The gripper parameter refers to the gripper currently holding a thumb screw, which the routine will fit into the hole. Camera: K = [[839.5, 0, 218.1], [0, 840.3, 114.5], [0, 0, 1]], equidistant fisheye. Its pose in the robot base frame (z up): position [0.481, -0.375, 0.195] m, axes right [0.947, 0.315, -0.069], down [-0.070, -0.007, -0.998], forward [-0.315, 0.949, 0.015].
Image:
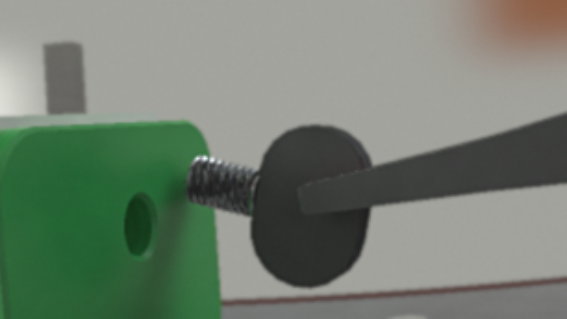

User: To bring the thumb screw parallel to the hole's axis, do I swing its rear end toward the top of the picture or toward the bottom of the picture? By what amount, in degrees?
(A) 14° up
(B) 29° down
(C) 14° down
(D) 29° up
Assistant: A
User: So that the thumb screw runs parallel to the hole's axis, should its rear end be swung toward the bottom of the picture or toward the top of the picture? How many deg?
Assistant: up, 14°
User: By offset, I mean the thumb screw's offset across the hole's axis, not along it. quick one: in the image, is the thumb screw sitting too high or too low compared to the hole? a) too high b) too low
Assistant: a
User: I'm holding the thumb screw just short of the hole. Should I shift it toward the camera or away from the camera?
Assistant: I should shift it toward the camera.
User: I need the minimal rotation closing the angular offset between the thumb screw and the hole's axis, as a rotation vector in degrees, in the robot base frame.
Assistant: [-1, -14, 2]
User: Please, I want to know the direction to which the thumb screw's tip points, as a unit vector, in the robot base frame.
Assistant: [-0.96, 0.14, 0.24]
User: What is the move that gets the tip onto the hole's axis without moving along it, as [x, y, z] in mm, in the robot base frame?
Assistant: [-1.5, -15.1, -5.7]
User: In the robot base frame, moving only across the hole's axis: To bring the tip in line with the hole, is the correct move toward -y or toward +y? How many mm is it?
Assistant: -y, 15 mm
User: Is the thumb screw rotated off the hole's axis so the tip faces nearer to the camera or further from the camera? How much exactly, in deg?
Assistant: further, 1°
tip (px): [195, 179]
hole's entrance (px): [141, 226]
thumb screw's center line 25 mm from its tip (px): [340, 212]
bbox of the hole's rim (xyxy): [126, 197, 156, 256]
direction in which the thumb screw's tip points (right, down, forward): [-0.88, -0.17, 0.43]
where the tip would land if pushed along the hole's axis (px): [184, 179]
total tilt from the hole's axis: 14°
